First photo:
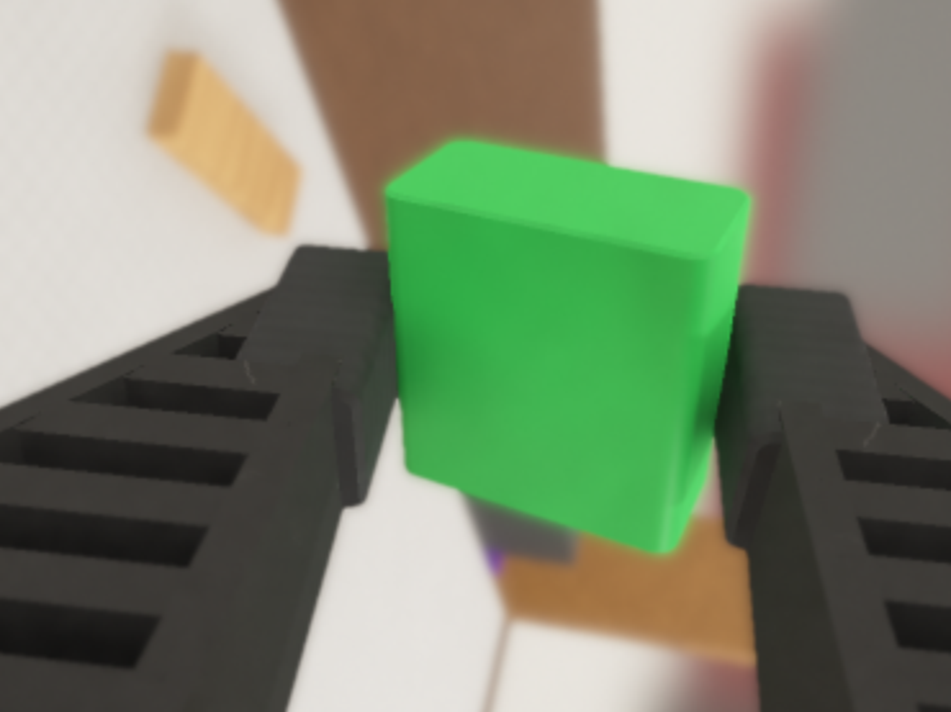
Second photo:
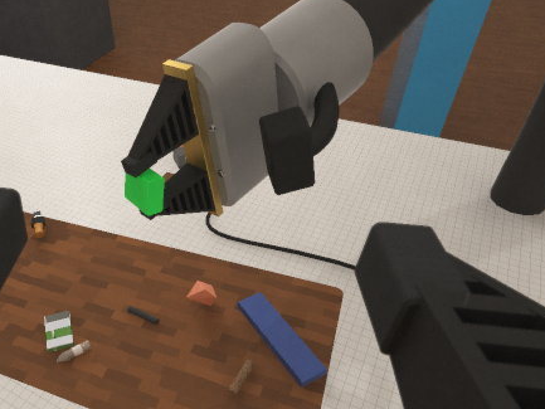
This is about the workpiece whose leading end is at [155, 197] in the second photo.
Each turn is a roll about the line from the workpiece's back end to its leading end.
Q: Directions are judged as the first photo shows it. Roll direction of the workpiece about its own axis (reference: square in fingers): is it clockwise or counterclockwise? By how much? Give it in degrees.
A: 19 deg clockwise
